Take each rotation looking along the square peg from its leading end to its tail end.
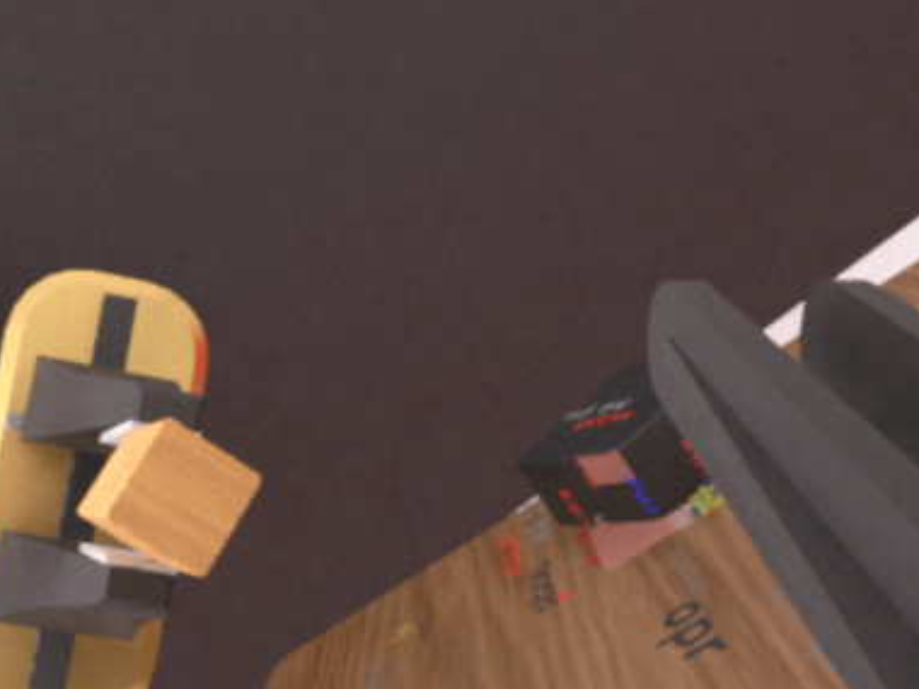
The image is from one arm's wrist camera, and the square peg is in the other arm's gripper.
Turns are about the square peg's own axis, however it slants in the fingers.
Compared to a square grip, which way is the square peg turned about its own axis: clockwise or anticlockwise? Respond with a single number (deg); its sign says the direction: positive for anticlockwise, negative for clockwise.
-22
